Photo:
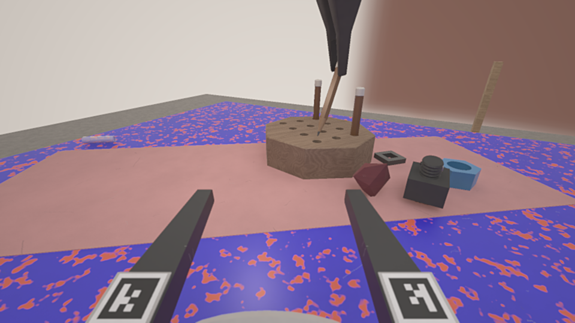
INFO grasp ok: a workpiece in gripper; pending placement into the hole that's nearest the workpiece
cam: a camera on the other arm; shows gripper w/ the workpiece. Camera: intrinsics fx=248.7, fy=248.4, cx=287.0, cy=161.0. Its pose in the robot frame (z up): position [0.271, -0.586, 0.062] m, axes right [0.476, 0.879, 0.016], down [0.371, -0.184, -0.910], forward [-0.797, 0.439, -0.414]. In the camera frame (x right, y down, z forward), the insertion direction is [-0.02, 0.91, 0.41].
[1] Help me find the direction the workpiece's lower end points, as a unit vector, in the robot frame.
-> [0.27, -0.49, -0.83]

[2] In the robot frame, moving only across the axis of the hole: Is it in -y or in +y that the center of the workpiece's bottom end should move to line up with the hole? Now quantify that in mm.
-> 0 mm

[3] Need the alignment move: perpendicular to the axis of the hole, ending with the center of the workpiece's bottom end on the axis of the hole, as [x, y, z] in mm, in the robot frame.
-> [-0.2, -0.2, 0.0]

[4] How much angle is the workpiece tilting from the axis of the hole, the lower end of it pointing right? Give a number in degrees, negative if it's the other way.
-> -14

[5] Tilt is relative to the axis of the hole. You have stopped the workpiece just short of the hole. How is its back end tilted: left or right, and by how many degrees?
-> Right, 14°

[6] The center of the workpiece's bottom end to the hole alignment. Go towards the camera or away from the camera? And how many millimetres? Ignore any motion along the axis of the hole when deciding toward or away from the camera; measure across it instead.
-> Hard to tell from this view: somewhere between 10 mm towards and 5 mm away. A closer look or another angle would help.

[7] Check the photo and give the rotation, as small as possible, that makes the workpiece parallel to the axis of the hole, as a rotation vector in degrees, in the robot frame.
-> [30, 17, 0]

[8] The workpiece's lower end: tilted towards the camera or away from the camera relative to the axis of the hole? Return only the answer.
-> Towards

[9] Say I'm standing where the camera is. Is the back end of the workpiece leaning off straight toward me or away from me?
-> Away
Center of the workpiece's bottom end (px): [317, 136]
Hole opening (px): [316, 141]
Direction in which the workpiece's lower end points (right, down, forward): [-0.32, 0.94, -0.09]
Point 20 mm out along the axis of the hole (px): [318, 125]
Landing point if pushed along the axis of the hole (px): [317, 141]
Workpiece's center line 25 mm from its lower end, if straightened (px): [319, 115]
